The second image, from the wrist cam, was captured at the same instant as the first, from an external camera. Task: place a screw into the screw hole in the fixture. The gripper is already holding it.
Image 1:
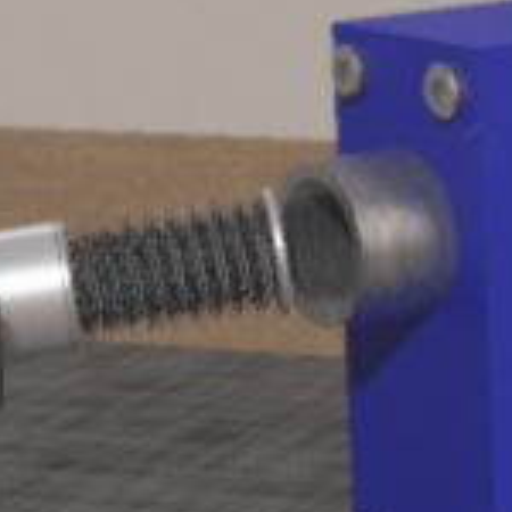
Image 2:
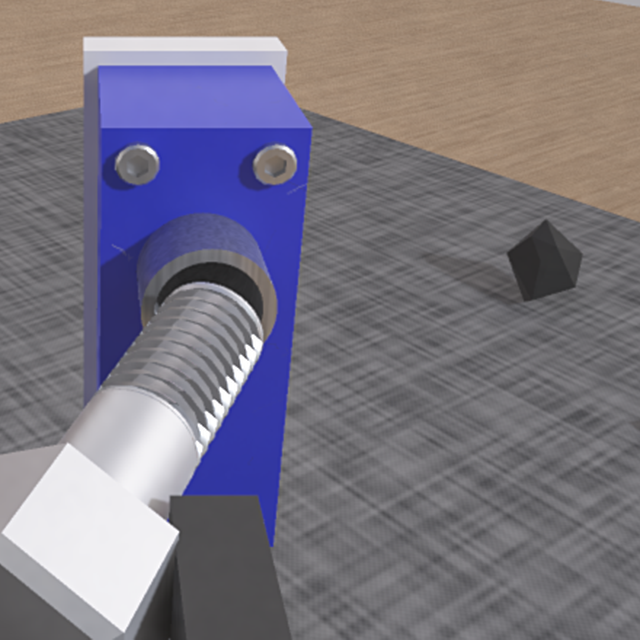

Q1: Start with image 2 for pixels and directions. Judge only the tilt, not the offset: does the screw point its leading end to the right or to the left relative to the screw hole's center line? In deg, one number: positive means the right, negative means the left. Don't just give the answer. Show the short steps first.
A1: Leading end at [212, 327]
50 mm back along its center line: [48, 578]
If it were straight, that would be at [271, 574]
The difference has a component of 222.6 px to the left
At about 9.69 px/mm, that's 222.6 / 9.69 = 23.0 mm
Its back end leans asin(23.0 / 50) = 27° that way, so its leading end points to the right
Final answer: +27
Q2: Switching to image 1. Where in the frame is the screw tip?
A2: [282, 250]
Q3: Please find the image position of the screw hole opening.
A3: [316, 245]
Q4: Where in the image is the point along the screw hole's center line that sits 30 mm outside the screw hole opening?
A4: [98, 280]
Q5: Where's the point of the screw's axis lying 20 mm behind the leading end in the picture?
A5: [117, 277]
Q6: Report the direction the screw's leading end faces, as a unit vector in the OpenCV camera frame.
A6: [0.99, -0.16, 0.02]
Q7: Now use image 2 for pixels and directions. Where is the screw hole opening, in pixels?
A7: [209, 310]
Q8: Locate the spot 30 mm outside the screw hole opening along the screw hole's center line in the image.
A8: [236, 428]
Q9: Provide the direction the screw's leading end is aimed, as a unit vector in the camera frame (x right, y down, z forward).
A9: [0.45, -0.46, 0.77]
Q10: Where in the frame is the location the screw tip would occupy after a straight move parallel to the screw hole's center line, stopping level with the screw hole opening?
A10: [209, 310]
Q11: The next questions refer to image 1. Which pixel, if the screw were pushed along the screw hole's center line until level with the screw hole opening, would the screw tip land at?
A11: [316, 244]
